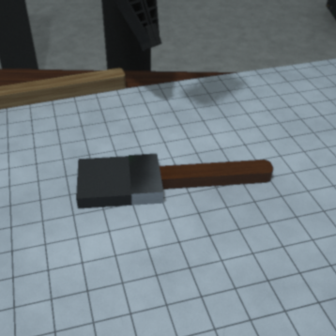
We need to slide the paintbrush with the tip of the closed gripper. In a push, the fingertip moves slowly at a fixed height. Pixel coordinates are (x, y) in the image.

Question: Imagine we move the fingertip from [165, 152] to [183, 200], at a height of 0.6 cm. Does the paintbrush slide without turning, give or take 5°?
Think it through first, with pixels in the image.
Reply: In the image, it goes mostly down.
The center of mass is at [155, 177].
The push's line passes right of the center of mass.
Pushing down, right of the center of mass, turns it clockwise.
Answer: No.
